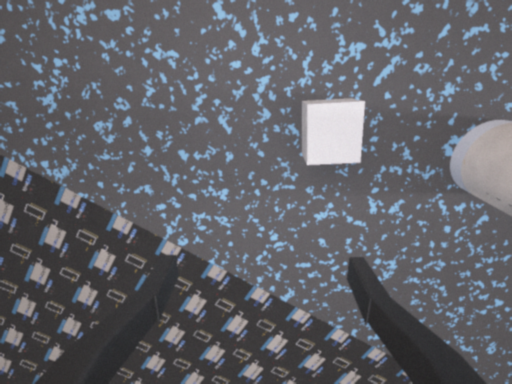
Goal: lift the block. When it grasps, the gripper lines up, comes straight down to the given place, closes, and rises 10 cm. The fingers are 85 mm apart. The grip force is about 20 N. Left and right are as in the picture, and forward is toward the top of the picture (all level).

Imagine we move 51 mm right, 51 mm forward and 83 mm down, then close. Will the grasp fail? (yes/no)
yes

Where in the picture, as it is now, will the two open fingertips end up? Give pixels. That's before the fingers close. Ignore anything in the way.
[275, 135] and [398, 135]

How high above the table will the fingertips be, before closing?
37 mm
